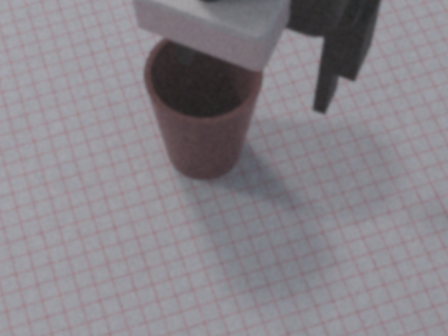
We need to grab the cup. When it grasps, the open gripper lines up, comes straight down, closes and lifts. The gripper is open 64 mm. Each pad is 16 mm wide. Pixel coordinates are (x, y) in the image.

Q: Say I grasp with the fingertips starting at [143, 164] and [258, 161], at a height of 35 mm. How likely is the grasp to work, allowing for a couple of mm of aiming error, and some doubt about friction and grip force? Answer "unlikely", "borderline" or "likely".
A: unlikely
